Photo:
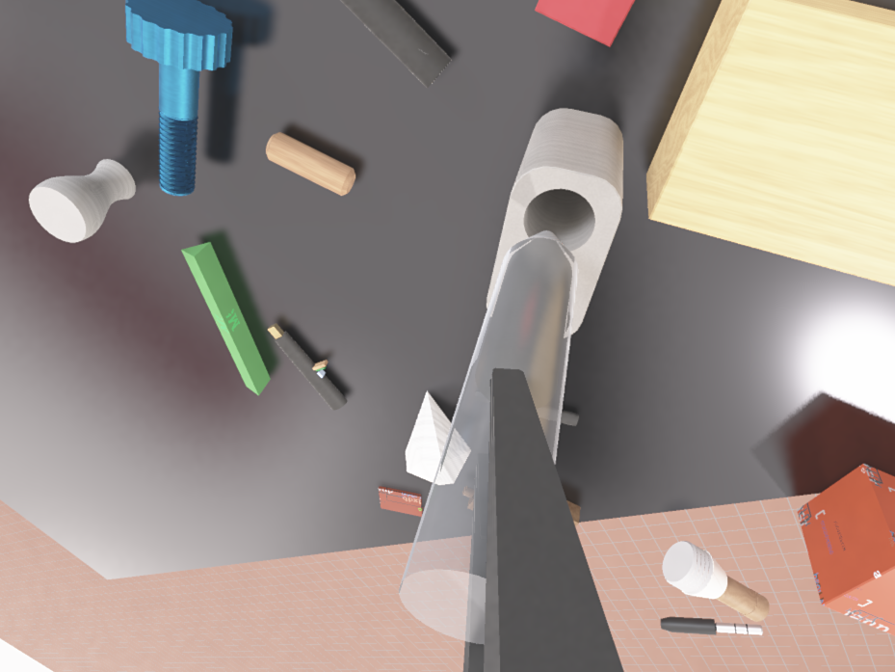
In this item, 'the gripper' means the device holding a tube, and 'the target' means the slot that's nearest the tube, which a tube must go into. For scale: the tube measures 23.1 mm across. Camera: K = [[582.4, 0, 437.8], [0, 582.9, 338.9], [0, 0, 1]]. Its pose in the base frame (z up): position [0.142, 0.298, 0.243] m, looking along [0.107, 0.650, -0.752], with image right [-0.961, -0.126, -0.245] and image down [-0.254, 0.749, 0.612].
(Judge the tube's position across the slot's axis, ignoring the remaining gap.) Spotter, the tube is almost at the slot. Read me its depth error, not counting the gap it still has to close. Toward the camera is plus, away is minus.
-2 mm
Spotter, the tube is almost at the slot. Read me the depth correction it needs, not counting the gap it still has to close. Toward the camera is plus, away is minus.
+2 mm
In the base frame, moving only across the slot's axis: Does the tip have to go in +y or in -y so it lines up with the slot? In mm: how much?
-y, 2 mm
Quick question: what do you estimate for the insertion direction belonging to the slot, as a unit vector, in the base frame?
[0.00, 0.00, -1.00]
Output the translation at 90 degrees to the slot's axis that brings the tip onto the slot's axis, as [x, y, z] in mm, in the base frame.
[-2.7, -2.4, 0.0]
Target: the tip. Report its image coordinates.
(546, 238)
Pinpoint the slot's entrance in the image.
(558, 221)
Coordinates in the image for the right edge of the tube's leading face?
(555, 240)
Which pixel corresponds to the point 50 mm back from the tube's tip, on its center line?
(526, 328)
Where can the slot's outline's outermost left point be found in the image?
(523, 216)
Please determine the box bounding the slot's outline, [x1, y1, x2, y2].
[523, 188, 595, 252]
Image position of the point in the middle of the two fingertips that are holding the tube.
(497, 420)
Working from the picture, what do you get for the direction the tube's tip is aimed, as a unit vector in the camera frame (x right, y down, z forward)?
[0.25, -0.61, 0.75]
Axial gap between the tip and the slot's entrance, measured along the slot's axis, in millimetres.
9 mm
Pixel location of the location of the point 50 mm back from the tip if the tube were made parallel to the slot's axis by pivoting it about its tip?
(526, 328)
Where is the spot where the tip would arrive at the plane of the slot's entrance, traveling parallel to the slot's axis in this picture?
(549, 226)
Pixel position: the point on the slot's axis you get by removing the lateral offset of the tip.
(556, 234)
